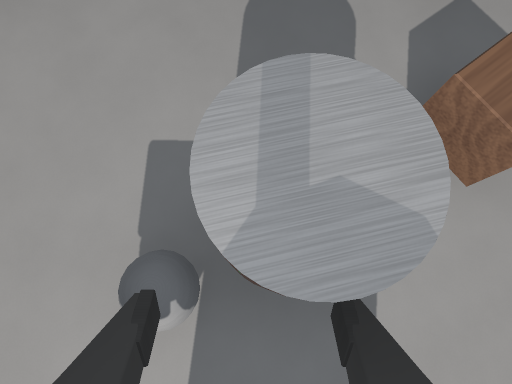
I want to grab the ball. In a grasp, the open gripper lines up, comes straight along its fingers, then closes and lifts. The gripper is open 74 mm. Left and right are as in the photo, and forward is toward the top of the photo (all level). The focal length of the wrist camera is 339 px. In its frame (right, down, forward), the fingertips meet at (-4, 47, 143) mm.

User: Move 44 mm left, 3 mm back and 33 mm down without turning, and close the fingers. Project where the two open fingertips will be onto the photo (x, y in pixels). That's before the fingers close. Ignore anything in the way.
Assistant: (86, 304) and (231, 305)

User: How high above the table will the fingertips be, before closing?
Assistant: 16 mm

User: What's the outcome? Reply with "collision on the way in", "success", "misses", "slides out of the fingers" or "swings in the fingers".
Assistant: success

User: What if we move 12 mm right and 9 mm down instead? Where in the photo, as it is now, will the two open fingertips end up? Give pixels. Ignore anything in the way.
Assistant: (189, 301) and (353, 302)
